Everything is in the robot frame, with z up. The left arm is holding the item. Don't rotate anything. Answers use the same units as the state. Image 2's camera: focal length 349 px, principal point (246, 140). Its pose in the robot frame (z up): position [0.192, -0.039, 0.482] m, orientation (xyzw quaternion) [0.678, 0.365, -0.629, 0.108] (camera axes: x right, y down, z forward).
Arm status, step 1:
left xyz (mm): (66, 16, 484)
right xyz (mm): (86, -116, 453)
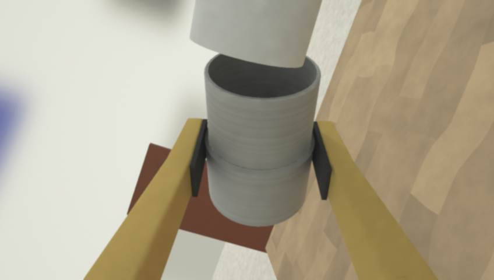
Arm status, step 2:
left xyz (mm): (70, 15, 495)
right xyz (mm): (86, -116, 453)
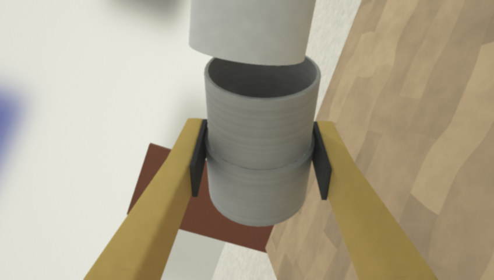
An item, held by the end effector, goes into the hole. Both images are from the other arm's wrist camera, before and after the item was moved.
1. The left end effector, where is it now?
(70, 15, 495)
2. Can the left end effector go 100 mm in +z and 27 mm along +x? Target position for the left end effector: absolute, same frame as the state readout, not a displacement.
(97, 15, 595)
